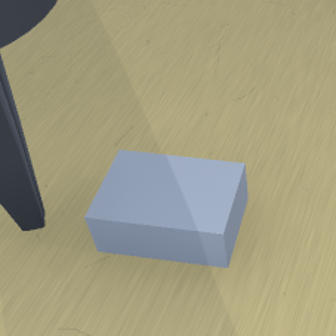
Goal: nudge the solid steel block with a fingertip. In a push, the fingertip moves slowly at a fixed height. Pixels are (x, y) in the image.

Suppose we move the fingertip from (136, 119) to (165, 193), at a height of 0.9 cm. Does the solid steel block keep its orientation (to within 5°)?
No
